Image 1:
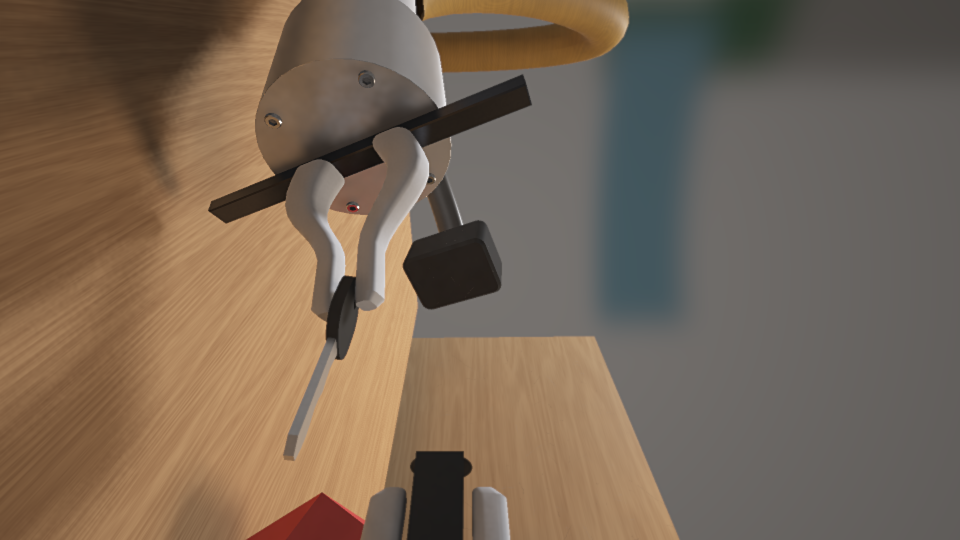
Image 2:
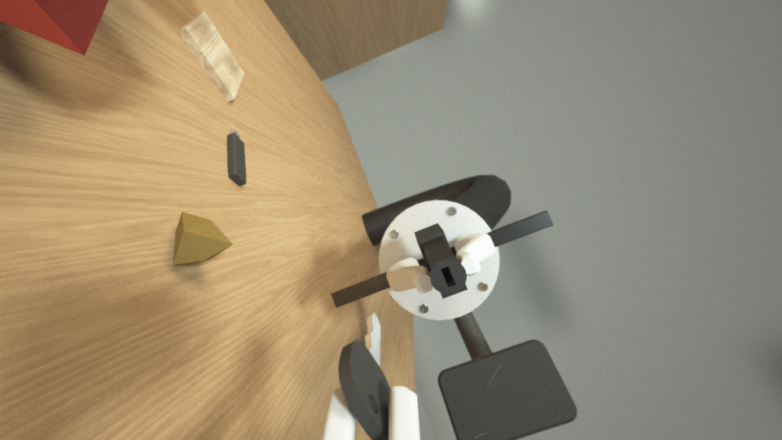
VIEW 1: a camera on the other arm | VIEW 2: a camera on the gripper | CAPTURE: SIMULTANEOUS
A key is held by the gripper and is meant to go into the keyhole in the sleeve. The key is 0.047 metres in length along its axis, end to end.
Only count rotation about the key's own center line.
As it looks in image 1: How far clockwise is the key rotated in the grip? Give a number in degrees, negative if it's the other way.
30
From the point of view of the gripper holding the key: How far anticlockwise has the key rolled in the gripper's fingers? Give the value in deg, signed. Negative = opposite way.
30
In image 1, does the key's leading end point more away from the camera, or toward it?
toward
